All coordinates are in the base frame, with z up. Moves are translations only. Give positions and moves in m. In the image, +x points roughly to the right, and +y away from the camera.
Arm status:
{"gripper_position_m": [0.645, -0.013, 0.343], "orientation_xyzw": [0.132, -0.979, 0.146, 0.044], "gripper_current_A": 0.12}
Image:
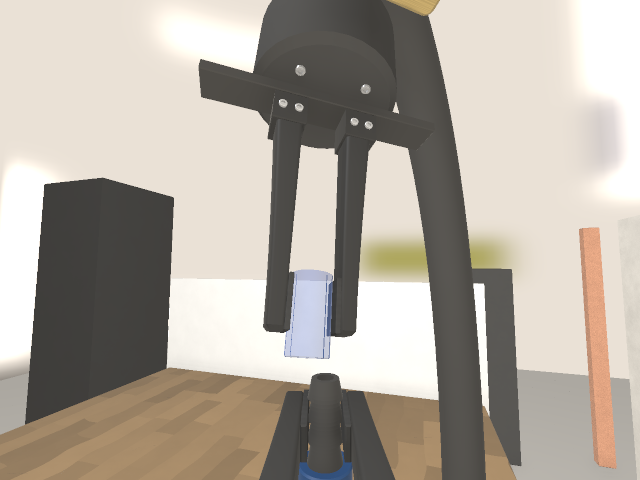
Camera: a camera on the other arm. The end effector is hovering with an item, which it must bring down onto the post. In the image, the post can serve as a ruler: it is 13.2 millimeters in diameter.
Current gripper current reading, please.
0.12 A
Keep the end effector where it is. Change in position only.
[0.000, 0.000, 0.000]
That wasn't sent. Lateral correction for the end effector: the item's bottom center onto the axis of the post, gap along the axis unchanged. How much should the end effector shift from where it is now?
[0.007, -0.008, 0.000]
